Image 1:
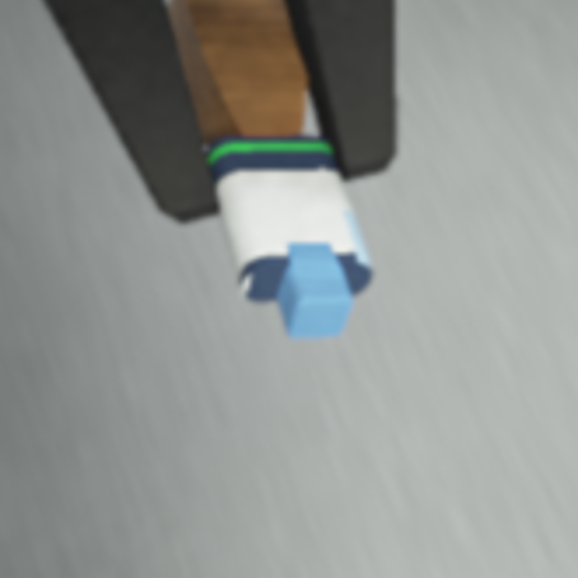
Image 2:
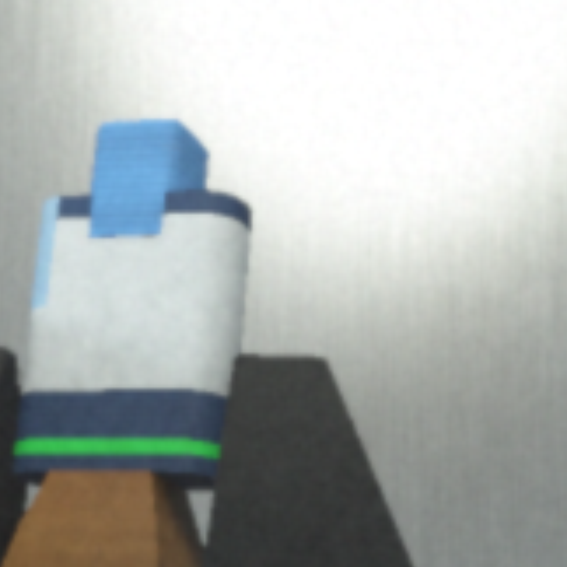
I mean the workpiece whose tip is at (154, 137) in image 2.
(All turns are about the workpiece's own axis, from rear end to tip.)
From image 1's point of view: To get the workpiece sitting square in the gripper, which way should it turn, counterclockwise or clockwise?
Counterclockwise

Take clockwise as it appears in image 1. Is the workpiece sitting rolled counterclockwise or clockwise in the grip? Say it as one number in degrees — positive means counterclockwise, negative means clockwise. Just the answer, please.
-17

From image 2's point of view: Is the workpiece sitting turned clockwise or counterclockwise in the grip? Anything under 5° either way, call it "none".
Counterclockwise

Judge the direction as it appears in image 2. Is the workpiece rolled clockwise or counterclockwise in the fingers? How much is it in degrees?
17° counterclockwise
